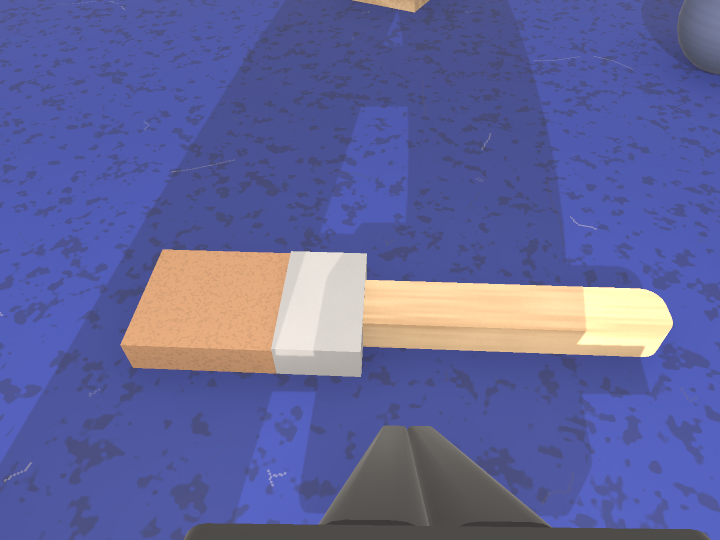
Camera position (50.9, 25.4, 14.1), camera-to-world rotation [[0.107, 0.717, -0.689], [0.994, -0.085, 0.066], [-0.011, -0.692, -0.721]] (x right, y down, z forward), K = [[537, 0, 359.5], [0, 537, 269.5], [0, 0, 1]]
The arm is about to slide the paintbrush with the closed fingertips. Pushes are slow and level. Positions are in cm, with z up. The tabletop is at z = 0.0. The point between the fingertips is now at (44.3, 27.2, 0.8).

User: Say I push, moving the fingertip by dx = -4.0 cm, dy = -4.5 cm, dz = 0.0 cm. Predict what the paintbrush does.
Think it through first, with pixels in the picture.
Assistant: The push goes from (407, 432) to (242, 329).
In the picture, it goes mostly left.
The center of mass is at (357, 312).
The push's line passes below the center of mass.
Pushing left, below the center of mass, turns it clockwise.
Answer: It slides, and turns clockwise by about 5° (seen from above).

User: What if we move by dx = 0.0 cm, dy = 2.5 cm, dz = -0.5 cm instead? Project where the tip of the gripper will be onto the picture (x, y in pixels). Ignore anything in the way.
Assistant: (496, 430)

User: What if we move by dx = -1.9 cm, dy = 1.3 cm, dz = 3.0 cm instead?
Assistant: (450, 300)

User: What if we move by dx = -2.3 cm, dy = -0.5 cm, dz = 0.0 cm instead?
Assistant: (377, 362)
